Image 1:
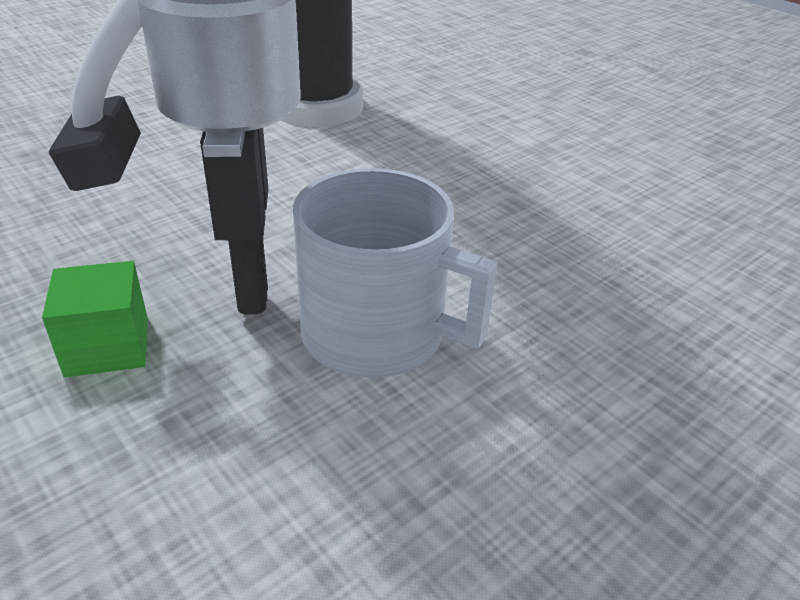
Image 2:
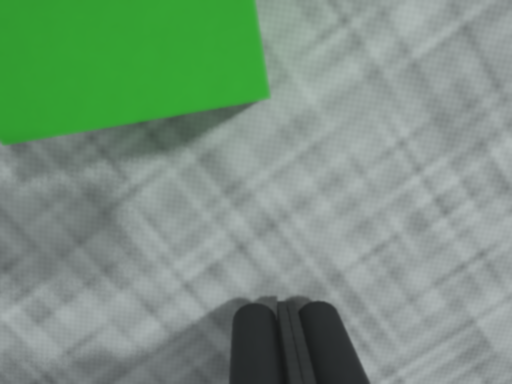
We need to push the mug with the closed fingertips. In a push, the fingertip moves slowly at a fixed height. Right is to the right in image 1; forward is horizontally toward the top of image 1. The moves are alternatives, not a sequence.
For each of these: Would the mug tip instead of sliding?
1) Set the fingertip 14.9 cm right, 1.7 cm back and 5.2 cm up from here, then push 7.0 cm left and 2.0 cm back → No.
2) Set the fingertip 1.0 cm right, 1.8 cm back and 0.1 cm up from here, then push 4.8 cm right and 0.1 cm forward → No.
